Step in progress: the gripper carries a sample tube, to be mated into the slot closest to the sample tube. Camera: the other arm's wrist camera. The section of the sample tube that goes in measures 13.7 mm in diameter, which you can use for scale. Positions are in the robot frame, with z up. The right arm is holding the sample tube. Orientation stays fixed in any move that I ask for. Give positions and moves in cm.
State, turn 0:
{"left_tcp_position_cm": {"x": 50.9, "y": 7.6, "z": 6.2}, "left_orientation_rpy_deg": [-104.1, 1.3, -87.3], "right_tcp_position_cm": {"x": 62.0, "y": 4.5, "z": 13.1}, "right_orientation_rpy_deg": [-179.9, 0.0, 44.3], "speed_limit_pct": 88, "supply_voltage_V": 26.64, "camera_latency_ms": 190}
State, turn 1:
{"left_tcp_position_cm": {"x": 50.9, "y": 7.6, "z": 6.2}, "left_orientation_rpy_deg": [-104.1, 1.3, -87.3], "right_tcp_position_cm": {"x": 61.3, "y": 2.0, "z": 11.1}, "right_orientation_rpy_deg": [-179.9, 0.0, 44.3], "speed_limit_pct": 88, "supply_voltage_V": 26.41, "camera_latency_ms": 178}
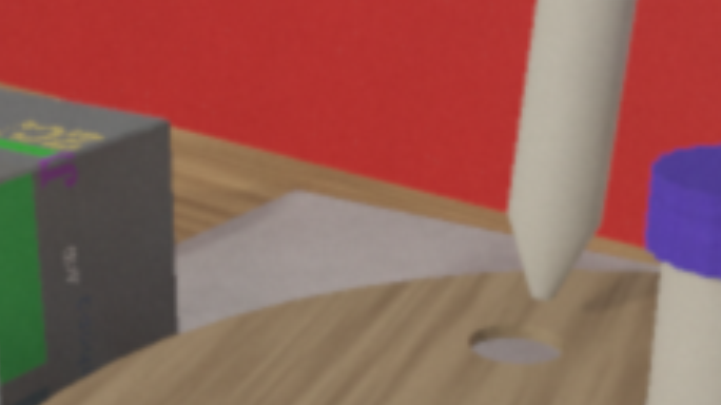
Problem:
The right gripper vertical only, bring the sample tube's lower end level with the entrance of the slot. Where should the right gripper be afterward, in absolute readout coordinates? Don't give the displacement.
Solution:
{"x": 61.3, "y": 2.0, "z": 10.5}

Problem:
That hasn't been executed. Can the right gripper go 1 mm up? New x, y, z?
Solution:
{"x": 61.3, "y": 2.0, "z": 11.2}
